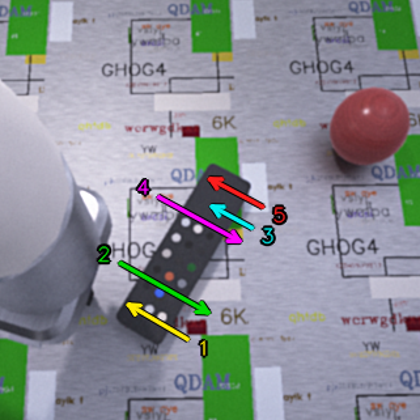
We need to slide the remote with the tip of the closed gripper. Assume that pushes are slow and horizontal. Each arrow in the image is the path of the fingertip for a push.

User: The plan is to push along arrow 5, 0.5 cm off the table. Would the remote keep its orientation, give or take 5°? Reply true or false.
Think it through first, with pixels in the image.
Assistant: The push goes from [262, 206] to [210, 178].
In the image, it goes mostly left.
The center of mass is at [185, 251].
The push's line passes above the center of mass.
Pushing left, above the center of mass, turns it counterclockwise.
Answer: false
